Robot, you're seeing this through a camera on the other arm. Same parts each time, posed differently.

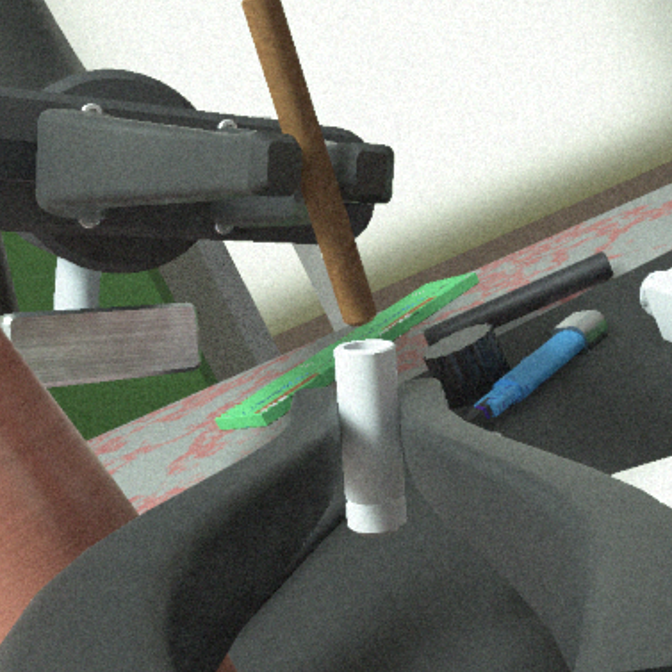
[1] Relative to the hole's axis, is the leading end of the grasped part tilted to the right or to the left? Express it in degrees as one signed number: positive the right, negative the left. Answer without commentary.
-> 13
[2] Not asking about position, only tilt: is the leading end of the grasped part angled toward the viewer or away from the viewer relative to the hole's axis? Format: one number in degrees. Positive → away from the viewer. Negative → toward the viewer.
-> 6
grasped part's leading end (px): (362, 321)
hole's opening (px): (364, 345)

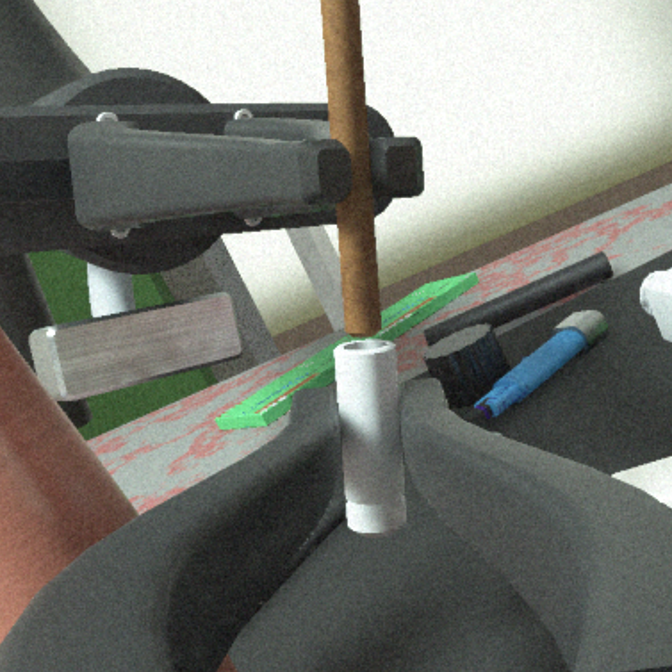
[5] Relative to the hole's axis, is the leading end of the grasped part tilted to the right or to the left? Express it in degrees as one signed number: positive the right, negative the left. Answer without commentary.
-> 0
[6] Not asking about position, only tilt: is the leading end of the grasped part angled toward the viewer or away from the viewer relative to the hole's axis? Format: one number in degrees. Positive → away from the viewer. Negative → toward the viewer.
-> 0
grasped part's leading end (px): (364, 335)
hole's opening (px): (364, 345)

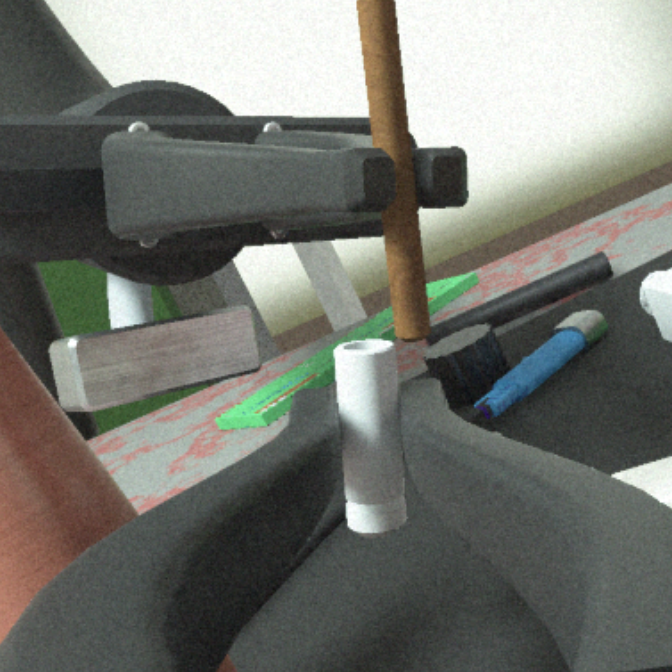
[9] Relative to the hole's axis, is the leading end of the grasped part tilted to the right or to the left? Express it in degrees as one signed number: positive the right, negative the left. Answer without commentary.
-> 3
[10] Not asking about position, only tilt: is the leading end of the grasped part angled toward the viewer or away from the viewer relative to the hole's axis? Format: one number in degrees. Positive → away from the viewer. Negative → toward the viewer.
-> 4
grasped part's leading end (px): (414, 338)
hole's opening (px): (364, 345)

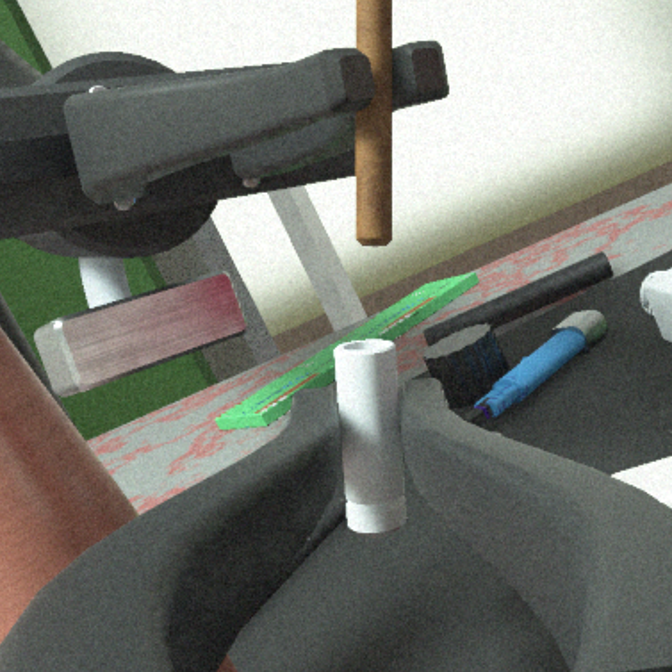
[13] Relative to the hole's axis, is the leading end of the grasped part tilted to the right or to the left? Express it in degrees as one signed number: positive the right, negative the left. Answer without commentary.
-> -4
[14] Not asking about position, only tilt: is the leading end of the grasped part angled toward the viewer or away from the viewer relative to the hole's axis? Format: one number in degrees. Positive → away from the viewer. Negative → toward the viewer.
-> -10
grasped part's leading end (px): (374, 245)
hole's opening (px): (364, 345)

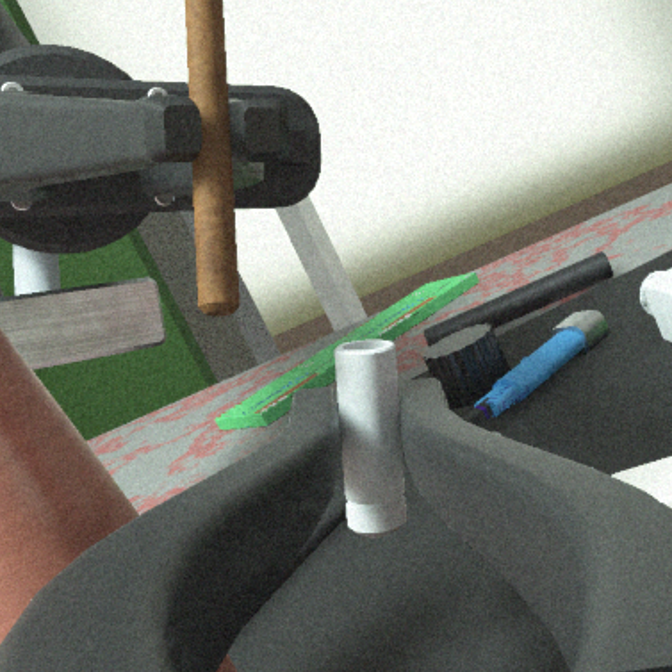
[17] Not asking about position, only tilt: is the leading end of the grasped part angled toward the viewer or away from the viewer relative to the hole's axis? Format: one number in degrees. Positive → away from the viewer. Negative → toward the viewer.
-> -23
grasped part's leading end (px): (219, 313)
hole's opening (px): (364, 345)
